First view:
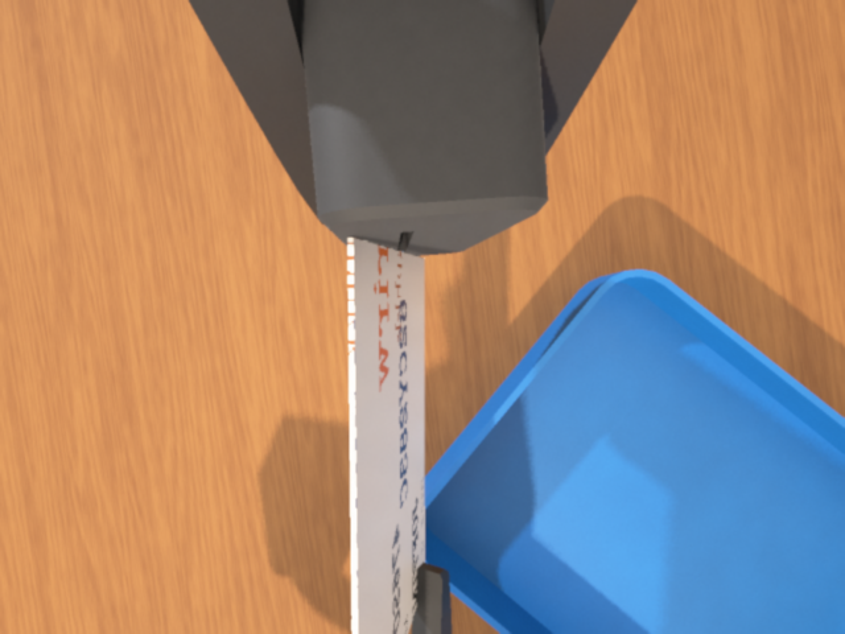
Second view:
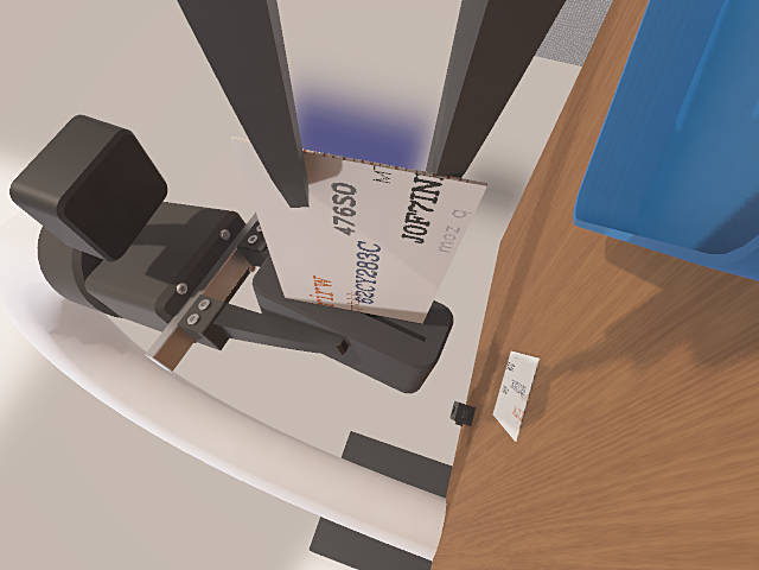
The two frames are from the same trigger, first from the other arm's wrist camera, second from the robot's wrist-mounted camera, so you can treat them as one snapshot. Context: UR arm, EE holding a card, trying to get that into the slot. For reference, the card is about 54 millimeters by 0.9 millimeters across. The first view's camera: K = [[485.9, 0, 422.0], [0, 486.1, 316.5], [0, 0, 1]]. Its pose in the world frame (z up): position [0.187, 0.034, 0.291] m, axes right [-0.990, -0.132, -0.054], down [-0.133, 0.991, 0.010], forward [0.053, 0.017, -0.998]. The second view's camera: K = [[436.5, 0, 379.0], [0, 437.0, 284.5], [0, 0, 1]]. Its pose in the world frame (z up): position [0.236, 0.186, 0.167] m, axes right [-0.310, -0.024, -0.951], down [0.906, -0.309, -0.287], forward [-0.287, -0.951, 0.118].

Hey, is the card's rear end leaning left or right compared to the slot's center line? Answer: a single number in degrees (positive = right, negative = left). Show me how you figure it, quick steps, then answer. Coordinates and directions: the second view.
Leading end at [353, 309]
50 mm back along its center line: [356, 246]
If it were straight, that would be at [361, 235]
The difference has a component of 4.2 px left
At about 3.52 px/mm, that's 4.2 / 3.52 = 1.2 mm
Its rear end leans asin(1.2 / 50) = 1° that way, so its leading end points right
Final answer: -1

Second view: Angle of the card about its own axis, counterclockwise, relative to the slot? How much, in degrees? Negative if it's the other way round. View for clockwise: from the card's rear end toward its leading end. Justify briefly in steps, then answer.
Across its leading end, its midline runs from [288, 297] to [419, 322]
Matched to the slot, that would run from [295, 282] to [414, 337]
So it's rolled about 15° counterclockwise
Final answer: +15

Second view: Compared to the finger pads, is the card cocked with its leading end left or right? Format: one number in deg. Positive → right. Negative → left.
-1

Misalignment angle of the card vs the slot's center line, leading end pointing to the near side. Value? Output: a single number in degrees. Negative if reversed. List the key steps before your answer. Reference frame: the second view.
If it were straight, the card would be seen about 25° from end-on
It's seen about 21° from end-on
Its rear end leans 25 - 21 = 4° to the near side, so its leading end points to the far side
Final answer: -4

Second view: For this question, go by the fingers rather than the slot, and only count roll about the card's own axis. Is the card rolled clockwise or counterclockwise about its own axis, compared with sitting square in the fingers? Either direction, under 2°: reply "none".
clockwise

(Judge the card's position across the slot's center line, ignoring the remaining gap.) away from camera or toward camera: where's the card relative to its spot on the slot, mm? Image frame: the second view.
toward camera, 0.6 mm

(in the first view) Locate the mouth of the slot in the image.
[402, 247]

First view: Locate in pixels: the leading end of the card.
[396, 250]

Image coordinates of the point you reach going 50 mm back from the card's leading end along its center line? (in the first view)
[397, 492]

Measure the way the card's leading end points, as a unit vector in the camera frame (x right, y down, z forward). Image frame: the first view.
[0.00, -1.00, -0.06]

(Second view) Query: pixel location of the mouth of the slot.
[360, 309]

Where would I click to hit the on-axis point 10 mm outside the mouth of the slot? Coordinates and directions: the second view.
[361, 298]

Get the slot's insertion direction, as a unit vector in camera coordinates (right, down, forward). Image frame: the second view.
[-0.10, 0.47, 0.88]

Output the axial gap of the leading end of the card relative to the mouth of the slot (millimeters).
0.7 mm

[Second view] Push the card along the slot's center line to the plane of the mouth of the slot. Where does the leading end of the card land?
[353, 310]

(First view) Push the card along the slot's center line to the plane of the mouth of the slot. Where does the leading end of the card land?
[395, 246]
